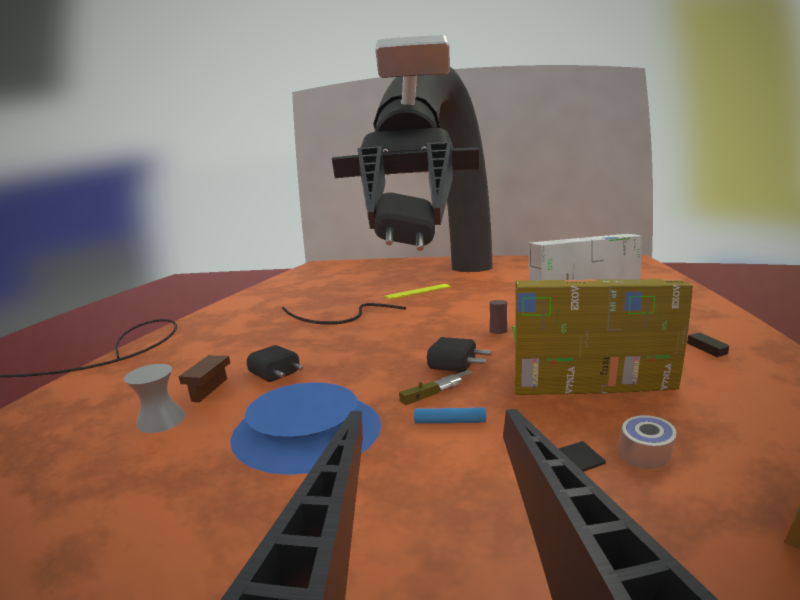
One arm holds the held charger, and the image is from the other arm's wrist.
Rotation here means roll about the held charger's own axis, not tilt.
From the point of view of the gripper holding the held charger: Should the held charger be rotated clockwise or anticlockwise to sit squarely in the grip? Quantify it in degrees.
16.7° clockwise
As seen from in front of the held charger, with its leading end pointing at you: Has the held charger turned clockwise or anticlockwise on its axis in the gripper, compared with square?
clockwise
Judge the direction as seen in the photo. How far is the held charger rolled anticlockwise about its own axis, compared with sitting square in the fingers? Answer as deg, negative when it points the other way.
-16.7
